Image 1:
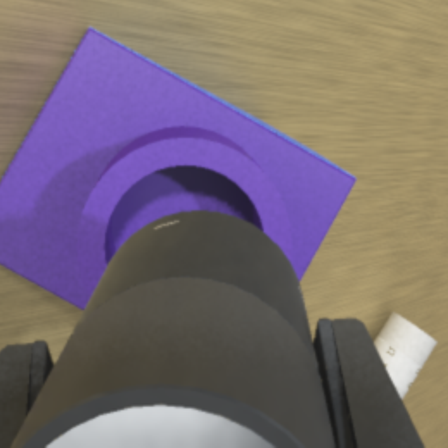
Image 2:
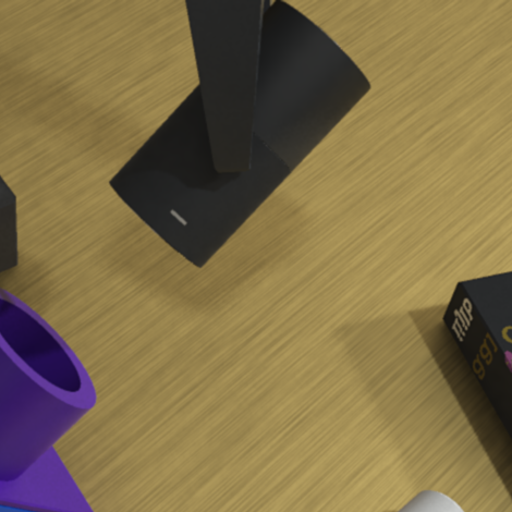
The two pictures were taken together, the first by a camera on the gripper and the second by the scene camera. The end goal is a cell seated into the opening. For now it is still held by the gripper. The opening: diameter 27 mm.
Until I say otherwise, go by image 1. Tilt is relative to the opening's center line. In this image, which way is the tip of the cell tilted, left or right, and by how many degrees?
Right, 5 degrees
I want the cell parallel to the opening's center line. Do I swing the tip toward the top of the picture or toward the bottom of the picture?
Down
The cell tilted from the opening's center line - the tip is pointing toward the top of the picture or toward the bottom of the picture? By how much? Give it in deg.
Up, 3 deg
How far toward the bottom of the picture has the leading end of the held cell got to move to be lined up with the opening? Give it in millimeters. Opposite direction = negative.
-0.2
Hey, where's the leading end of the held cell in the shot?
[200, 312]
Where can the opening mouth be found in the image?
[185, 245]
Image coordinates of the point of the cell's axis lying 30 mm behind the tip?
[183, 430]
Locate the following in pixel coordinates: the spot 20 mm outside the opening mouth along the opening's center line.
[188, 276]
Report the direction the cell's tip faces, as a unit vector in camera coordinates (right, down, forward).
[0.04, -0.03, 1.00]
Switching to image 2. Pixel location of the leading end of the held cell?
[154, 225]
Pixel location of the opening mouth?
[35, 344]
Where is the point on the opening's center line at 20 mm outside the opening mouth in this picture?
[100, 280]
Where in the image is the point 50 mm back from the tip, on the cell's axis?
[324, 43]
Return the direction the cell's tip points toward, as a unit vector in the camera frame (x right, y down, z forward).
[-0.68, 0.72, 0.13]
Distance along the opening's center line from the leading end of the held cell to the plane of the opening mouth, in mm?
36.5 mm
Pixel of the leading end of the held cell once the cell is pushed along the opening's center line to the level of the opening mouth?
[33, 344]
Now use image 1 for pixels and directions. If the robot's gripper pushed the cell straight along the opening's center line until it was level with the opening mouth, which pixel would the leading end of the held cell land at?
[191, 246]
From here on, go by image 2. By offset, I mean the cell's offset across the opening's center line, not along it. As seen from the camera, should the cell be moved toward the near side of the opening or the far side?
far
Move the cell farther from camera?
Yes
